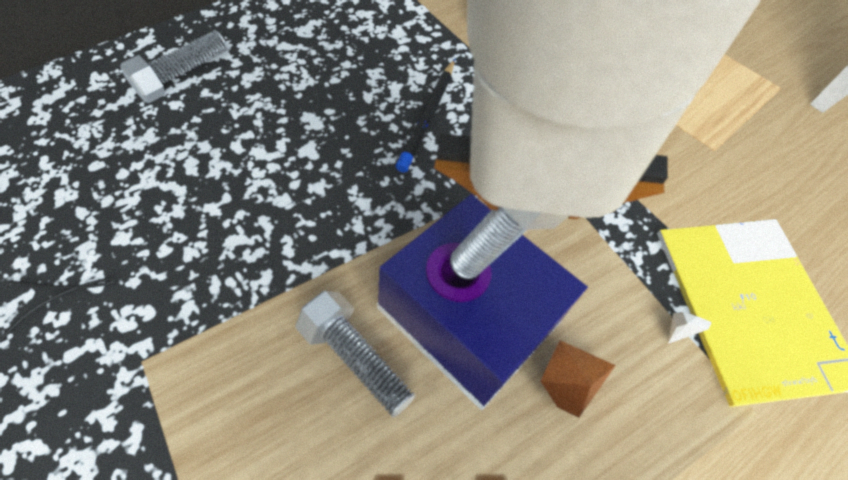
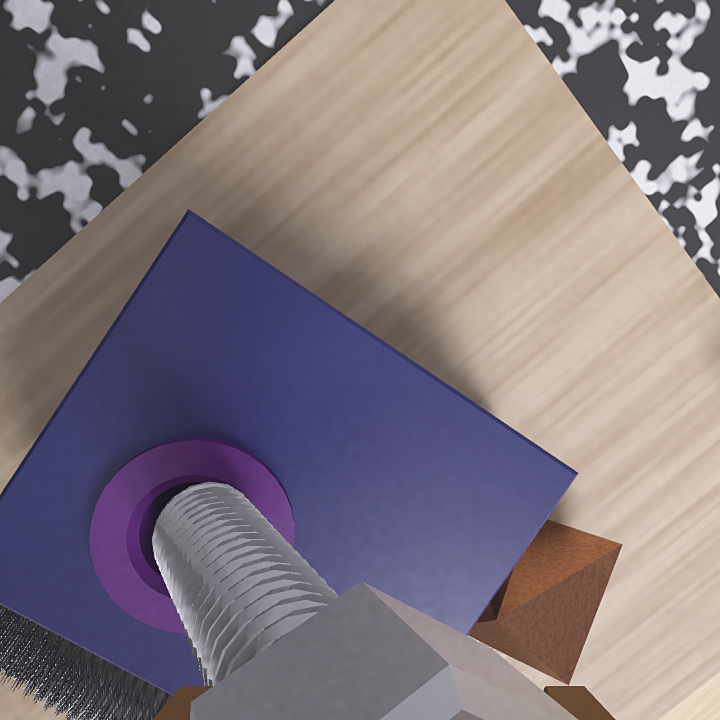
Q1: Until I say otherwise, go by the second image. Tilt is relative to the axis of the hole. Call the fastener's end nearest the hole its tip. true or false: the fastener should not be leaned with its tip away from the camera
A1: true

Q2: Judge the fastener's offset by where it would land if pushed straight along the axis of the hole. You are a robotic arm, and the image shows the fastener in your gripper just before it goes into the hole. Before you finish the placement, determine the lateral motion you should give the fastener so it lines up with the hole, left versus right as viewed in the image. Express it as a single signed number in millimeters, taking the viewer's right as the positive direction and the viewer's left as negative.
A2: -2 mm

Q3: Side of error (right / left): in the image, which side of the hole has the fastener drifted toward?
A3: Right

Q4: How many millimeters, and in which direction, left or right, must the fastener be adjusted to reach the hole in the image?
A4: 2 mm, left

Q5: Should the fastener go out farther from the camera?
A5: Yes

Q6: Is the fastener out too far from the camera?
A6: No

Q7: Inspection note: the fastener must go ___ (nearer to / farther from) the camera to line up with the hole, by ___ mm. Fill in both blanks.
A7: Farther from, 3 mm

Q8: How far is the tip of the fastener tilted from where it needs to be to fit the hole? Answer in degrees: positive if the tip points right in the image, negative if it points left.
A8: -16°

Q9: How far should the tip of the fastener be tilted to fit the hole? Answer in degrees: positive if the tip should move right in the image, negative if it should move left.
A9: +16°
